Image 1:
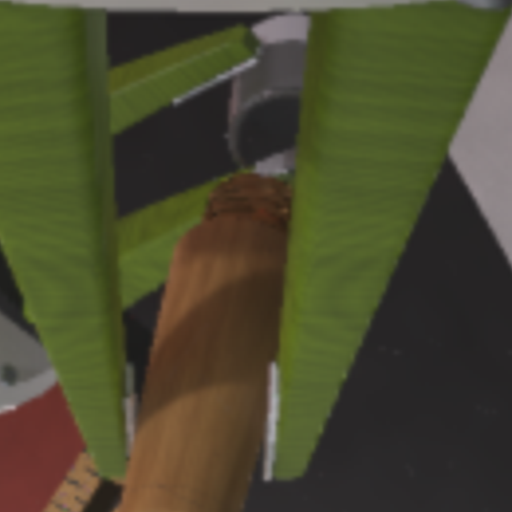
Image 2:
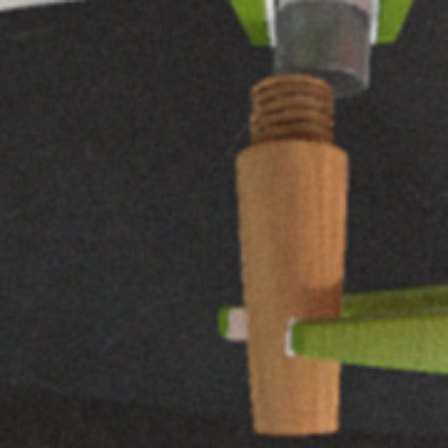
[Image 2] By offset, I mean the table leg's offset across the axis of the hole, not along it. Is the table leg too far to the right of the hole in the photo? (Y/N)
N

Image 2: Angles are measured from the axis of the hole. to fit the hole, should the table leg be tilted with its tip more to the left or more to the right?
right

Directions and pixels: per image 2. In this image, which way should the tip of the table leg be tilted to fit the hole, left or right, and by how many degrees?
Right, 4 degrees

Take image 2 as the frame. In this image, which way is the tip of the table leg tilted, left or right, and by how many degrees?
Left, 4 degrees

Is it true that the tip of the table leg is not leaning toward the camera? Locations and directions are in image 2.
Yes

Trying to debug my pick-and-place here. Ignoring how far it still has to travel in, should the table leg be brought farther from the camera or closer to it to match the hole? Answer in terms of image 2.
Farther

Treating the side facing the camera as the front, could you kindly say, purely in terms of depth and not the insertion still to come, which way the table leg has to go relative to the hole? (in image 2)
Toward the back

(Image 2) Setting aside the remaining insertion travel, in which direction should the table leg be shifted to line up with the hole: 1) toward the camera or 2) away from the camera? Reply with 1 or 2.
2
